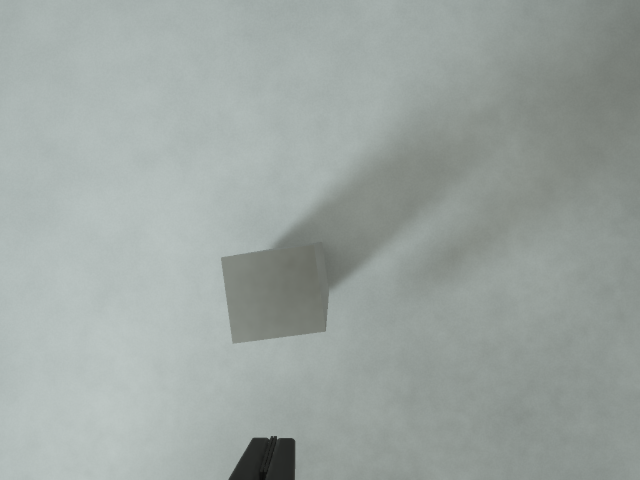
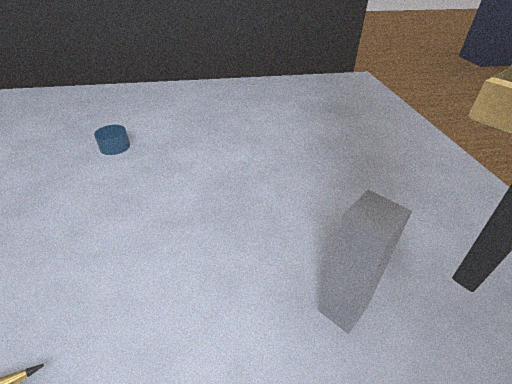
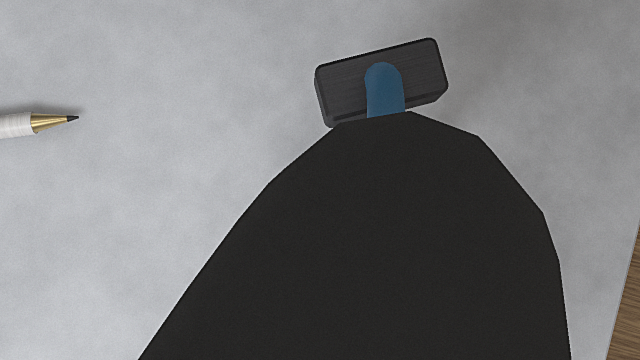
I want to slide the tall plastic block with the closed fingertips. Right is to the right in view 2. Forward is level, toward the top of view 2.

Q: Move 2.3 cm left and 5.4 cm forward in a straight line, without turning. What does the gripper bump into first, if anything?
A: The tall plastic block
